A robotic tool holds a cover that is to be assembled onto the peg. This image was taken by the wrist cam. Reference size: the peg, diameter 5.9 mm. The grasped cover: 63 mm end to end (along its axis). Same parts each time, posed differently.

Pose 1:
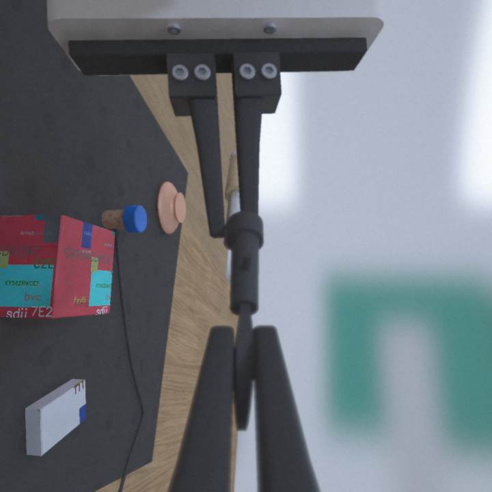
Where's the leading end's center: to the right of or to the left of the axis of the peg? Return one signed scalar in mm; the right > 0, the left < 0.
4.3
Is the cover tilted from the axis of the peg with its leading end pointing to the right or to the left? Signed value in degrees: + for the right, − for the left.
0
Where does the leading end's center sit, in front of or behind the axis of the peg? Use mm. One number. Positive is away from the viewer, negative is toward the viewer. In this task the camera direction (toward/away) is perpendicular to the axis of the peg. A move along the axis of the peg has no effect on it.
-7.9
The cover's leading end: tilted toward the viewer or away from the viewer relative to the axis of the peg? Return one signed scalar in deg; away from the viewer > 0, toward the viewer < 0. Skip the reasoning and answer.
-21
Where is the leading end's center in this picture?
(245, 223)
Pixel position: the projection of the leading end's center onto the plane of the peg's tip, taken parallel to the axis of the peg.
(245, 221)
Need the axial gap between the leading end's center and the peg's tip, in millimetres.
2.1 mm

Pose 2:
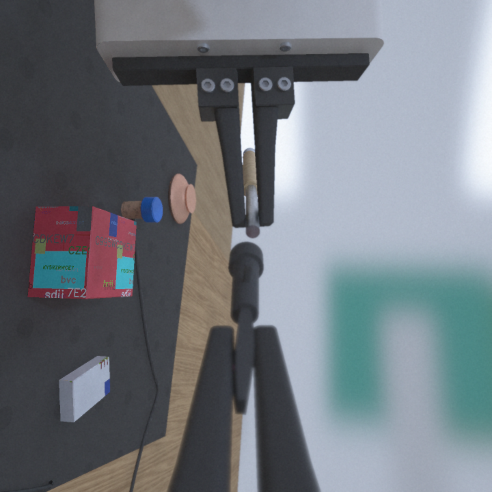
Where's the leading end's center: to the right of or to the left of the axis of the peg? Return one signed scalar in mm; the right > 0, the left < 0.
-2.6
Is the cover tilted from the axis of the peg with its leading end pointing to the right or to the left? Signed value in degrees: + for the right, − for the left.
1
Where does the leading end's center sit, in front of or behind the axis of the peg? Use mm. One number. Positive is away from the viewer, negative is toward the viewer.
-0.6
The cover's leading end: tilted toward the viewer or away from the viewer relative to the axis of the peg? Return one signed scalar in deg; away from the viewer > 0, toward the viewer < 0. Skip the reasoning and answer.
0
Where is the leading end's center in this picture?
(246, 256)
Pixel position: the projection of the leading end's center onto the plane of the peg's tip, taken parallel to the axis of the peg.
(246, 230)
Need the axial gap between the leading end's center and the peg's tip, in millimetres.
21.8 mm

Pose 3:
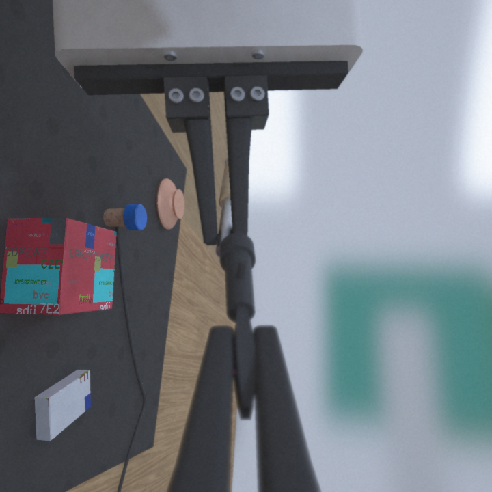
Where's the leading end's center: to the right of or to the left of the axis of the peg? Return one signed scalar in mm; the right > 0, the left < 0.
4.8
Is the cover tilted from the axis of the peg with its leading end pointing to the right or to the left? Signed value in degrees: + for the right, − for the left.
-3
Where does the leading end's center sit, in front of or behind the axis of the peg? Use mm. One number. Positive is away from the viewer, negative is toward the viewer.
-7.8
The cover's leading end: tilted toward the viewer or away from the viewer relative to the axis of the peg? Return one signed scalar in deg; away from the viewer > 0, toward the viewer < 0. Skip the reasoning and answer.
-5
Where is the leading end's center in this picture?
(237, 247)
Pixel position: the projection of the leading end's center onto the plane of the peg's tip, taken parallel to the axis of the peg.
(237, 233)
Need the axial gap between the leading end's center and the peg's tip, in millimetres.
11.0 mm

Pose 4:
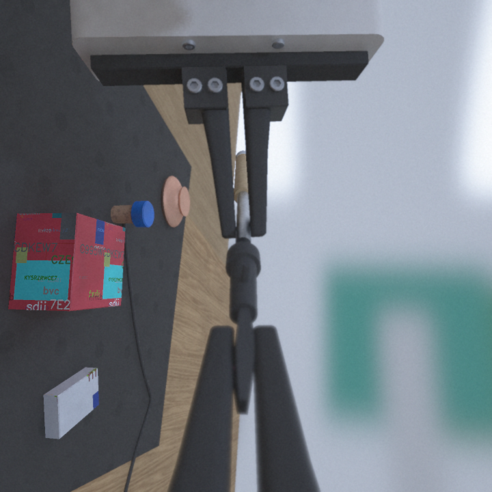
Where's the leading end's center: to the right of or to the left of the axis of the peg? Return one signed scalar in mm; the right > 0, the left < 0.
0.0
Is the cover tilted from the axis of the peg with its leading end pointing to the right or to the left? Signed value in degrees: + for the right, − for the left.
0
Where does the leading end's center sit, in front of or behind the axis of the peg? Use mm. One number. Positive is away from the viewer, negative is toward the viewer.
0.0
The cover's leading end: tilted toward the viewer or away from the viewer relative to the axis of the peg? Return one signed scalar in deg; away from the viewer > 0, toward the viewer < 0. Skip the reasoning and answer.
0
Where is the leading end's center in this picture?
(243, 256)
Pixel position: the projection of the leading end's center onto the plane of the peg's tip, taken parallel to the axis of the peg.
(243, 244)
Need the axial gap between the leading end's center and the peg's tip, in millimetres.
9.4 mm

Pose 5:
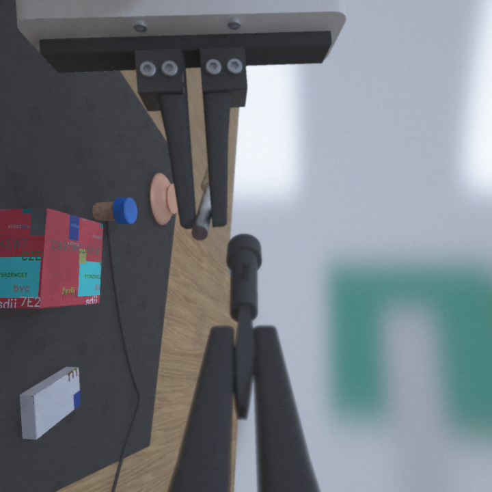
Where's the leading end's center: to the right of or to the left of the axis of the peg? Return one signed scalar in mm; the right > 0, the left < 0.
16.2
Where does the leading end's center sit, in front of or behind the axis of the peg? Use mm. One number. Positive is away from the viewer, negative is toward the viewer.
0.4
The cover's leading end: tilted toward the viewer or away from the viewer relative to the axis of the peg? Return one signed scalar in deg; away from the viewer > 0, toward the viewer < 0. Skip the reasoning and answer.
-5
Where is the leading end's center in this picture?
(244, 247)
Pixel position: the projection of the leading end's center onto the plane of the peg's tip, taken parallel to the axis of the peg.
(244, 239)
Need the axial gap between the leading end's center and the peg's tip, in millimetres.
6.5 mm

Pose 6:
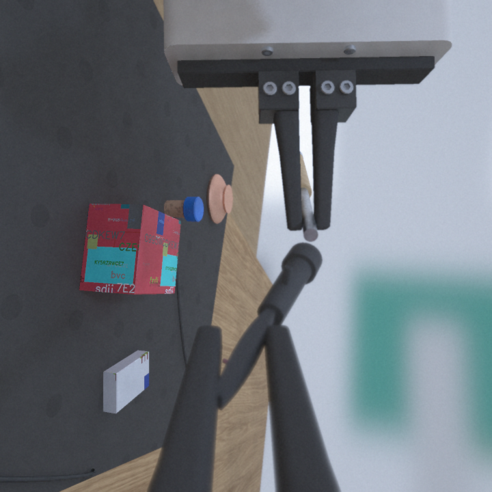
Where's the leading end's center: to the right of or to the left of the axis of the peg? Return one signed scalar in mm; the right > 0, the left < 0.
-3.2
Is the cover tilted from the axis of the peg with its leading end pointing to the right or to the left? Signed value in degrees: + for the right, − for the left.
20
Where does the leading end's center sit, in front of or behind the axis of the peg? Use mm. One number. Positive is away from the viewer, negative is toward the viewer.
-3.6
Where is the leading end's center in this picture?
(305, 257)
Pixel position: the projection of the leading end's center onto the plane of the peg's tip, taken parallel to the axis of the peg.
(301, 228)
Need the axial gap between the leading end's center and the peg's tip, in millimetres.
24.4 mm

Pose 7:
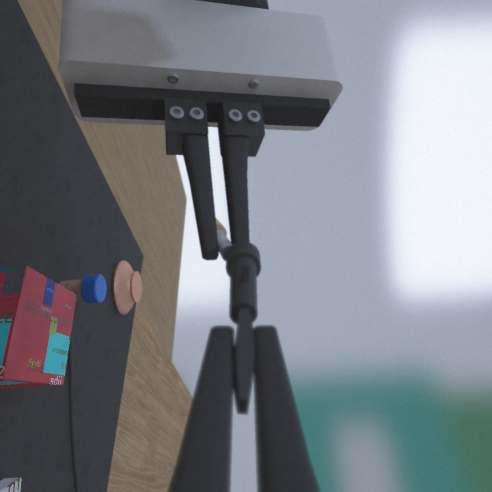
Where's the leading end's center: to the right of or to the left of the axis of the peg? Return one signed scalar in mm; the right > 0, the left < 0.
4.7
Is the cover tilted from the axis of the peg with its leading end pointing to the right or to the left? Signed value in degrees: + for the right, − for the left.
8
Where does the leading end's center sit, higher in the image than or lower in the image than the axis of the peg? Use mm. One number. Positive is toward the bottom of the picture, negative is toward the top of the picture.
0.5
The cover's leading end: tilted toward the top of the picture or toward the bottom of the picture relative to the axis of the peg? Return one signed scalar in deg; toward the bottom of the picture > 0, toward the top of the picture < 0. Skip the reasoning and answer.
-17
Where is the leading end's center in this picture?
(243, 256)
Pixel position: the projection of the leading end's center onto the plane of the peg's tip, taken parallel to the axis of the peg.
(242, 255)
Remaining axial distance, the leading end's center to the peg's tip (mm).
Hard to tell from nearly end-on: probably 0 to 12 mm. A side view would help.

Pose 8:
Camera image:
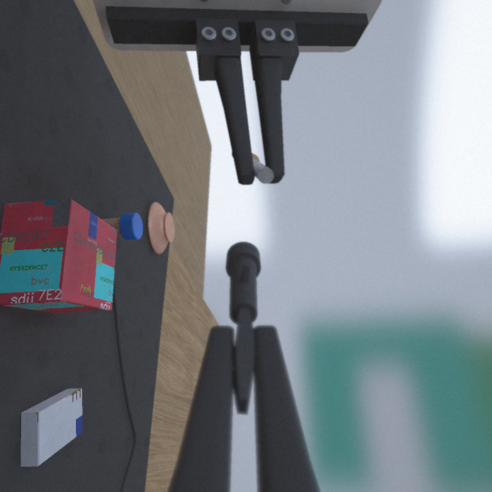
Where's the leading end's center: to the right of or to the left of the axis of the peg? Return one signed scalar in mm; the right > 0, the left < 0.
-9.4
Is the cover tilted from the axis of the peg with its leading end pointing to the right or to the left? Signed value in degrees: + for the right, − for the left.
5
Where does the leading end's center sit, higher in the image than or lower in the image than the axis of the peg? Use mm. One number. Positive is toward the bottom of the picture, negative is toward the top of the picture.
26.4
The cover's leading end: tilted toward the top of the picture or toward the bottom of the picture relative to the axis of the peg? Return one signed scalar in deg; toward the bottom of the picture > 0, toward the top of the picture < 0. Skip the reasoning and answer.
-9
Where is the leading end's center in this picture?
(243, 256)
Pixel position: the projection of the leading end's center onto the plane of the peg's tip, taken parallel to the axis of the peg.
(240, 245)
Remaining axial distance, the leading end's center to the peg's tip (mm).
Hard to tell from nearly end-on: probably 8 to 22 mm. A side view would help.
